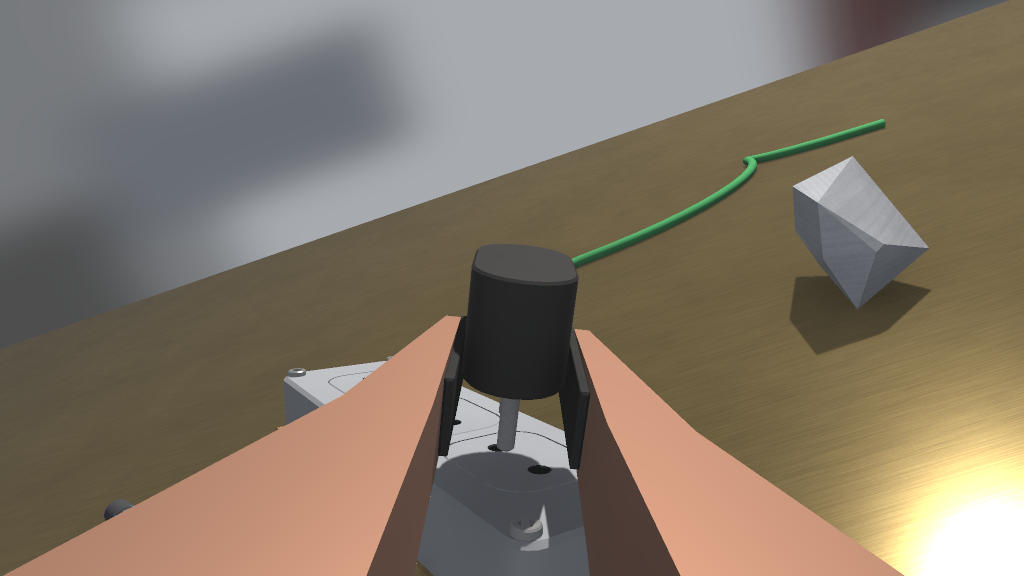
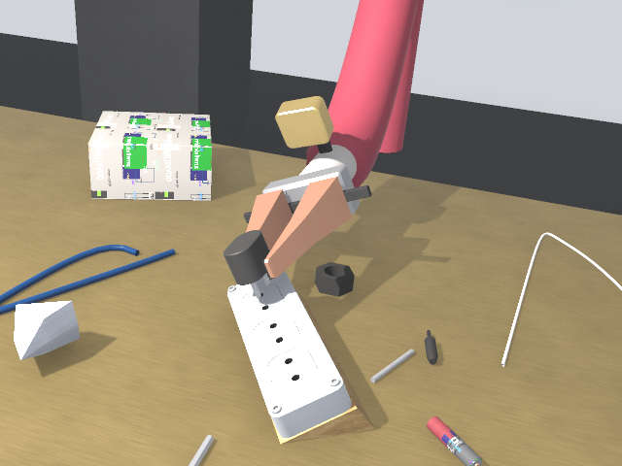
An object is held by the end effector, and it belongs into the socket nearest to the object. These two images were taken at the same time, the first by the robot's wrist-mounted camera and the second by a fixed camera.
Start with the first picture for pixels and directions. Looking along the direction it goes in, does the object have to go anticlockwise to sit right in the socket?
Yes

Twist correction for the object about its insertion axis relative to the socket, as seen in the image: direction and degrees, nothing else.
counterclockwise 34.2°

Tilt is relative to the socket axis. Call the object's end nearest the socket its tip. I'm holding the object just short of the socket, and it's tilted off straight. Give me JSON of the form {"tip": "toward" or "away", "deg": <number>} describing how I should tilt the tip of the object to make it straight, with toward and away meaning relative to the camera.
{"tip": "toward", "deg": 8.0}

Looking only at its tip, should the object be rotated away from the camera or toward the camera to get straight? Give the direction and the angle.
Toward the camera, 8.0°

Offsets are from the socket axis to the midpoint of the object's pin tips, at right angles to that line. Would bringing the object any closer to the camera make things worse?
Yes

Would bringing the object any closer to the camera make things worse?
Yes

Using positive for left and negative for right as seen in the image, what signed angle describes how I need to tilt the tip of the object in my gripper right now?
-5.9°

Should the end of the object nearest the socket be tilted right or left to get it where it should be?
right

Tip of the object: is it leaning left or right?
Left.

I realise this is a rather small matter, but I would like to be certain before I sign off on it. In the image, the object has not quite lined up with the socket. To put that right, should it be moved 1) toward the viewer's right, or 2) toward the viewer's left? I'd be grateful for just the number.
1
